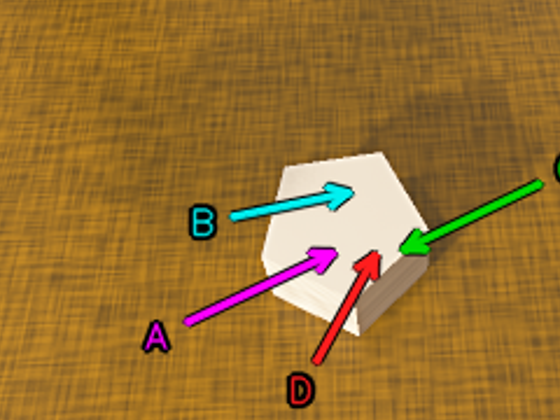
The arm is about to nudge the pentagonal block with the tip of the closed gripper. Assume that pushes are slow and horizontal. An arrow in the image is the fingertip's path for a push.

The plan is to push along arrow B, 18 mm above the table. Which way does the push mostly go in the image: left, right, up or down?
right

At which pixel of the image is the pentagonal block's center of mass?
[345, 239]

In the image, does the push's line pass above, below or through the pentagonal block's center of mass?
Above it

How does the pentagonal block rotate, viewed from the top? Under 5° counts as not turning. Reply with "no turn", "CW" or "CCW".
CW
